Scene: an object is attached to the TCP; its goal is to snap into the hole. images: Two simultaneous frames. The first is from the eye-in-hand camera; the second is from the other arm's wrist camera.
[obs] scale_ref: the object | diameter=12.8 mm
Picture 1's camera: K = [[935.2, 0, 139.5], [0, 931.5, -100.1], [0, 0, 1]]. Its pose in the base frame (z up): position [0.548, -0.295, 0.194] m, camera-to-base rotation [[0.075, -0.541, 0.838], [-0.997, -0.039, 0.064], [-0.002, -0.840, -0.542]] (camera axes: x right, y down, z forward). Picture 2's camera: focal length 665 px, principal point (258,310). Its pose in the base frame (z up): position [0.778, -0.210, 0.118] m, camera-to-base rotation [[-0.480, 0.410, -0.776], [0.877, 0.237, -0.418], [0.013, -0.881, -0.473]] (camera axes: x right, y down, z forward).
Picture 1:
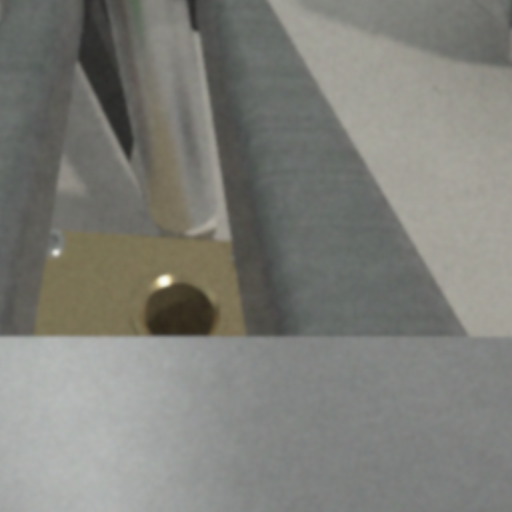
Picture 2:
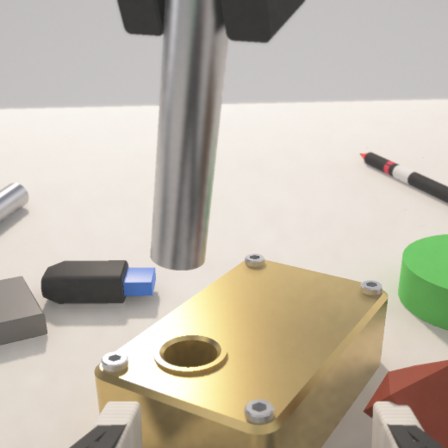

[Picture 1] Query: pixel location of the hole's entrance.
(179,310)

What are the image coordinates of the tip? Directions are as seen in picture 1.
(182,202)

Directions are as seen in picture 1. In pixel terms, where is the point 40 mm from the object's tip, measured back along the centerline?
(154,38)

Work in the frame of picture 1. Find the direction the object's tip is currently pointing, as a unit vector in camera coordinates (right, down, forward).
[0.14, 0.83, 0.54]

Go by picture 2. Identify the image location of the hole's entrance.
(190,350)

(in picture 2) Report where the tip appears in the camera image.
(177,257)

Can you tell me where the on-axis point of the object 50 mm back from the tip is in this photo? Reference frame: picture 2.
(196,29)

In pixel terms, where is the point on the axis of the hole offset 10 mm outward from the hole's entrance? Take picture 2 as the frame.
(188,316)

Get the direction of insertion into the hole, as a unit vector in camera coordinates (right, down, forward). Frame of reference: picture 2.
[-0.01, 0.88, 0.47]

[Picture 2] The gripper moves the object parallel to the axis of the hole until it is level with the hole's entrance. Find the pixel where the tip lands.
(182,357)

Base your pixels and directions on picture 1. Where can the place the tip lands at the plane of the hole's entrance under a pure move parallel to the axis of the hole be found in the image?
(179,294)

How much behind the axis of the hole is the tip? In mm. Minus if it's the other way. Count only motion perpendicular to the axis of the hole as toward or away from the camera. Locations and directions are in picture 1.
4

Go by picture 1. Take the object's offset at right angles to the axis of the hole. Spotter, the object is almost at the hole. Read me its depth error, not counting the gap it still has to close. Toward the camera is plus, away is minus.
-4 mm

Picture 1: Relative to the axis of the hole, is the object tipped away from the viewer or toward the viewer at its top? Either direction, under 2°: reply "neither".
neither

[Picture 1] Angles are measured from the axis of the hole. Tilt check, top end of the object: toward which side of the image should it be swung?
Right

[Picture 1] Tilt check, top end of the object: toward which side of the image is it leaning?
Left

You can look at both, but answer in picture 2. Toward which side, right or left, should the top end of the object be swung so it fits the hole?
left

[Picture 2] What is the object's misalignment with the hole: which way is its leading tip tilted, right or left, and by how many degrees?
Left, 6.7 degrees
